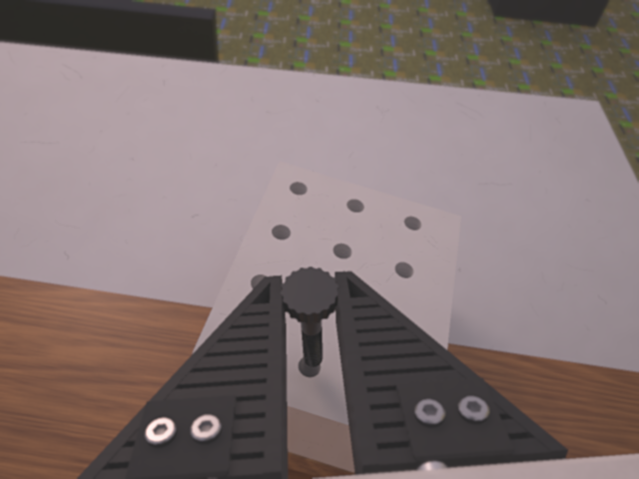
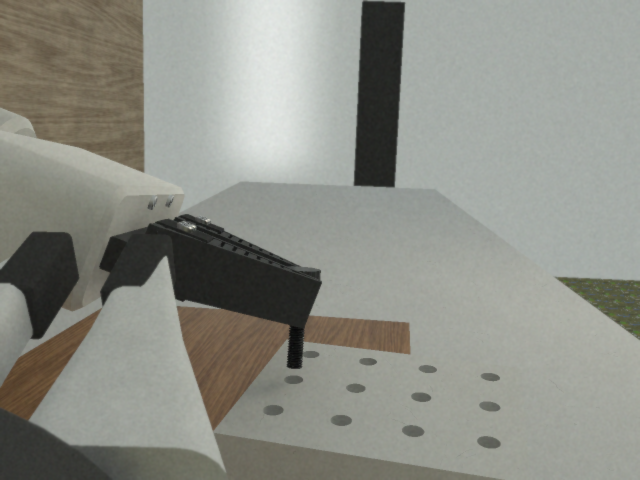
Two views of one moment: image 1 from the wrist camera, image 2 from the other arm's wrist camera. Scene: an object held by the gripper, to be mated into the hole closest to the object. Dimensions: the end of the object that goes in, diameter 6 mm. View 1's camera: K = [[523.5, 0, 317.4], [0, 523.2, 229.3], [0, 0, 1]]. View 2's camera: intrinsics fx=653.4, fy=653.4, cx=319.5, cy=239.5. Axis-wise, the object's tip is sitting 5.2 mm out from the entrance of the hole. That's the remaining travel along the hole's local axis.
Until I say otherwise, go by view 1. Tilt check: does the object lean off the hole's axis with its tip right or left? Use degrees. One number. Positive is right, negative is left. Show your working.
Tip at [313, 358]
30 mm back along its center line: [310, 303]
If it were straight, that would be at [331, 309]
The difference has a component of 21.8 px left
At about 3.92 px/mm, that's 21.8 / 3.92 = 5.6 mm
Its tail end leans asin(5.6 / 30) = 11° that way, so its tip points right
So: 11

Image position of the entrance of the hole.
[309, 366]

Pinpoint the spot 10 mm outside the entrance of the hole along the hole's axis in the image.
[314, 352]

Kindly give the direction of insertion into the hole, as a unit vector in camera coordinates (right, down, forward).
[-0.16, 0.61, 0.78]

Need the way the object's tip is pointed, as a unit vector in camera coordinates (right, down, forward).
[0.02, 0.66, 0.75]

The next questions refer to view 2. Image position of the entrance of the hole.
[293, 379]

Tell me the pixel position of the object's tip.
[294, 367]

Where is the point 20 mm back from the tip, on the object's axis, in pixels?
[298, 312]

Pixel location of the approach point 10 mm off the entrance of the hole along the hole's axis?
[293, 354]

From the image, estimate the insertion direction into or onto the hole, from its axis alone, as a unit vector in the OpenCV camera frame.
[-0.02, 0.97, 0.25]

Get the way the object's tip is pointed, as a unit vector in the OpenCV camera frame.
[-0.07, 1.00, 0.07]

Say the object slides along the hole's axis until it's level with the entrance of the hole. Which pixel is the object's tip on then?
[294, 380]

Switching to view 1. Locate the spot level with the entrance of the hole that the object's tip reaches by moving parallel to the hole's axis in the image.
[310, 365]
